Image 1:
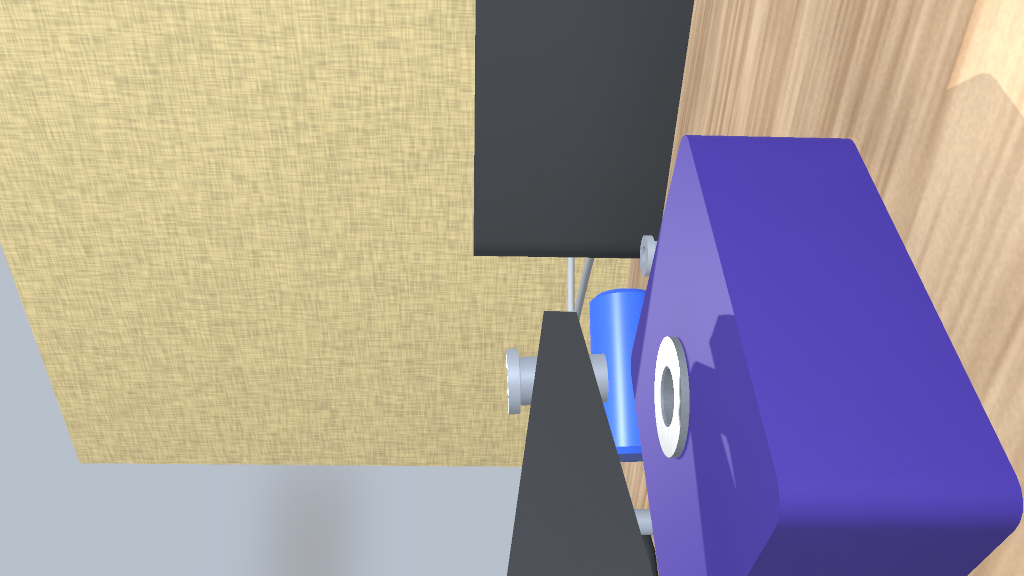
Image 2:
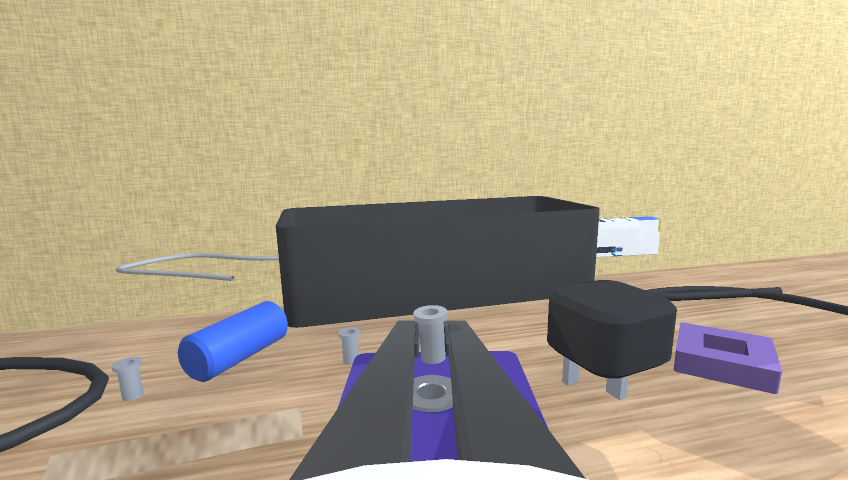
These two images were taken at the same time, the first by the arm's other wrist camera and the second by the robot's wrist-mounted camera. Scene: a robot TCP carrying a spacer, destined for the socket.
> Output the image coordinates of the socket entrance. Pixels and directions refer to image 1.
[667, 396]
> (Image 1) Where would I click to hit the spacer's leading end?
[604, 377]
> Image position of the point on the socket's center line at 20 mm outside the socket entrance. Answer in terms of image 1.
[551, 395]
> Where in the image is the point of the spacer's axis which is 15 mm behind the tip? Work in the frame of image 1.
[519, 381]
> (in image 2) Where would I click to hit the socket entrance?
[431, 390]
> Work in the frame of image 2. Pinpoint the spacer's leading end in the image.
[433, 357]
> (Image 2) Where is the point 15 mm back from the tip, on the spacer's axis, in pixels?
[430, 317]
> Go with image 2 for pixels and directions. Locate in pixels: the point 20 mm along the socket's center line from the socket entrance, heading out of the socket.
[430, 336]
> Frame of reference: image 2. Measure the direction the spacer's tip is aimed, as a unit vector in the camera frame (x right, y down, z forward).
[0.06, 0.97, 0.25]
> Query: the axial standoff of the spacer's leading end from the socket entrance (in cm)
1.06 cm
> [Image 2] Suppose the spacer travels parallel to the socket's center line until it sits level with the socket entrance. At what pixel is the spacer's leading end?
[433, 385]
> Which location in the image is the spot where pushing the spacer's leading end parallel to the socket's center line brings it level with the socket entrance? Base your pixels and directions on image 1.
[665, 378]
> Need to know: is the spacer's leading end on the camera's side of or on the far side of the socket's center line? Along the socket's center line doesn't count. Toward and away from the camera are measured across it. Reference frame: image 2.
far side
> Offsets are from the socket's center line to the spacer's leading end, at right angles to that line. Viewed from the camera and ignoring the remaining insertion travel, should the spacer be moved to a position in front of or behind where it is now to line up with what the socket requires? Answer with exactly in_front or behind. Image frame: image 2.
in_front
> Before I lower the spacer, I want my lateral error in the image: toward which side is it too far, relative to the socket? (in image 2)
The right.
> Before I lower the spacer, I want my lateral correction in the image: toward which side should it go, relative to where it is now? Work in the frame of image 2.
The left.
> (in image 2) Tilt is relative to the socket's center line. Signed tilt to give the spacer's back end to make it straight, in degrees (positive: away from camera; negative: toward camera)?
+2°
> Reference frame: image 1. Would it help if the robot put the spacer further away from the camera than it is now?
No
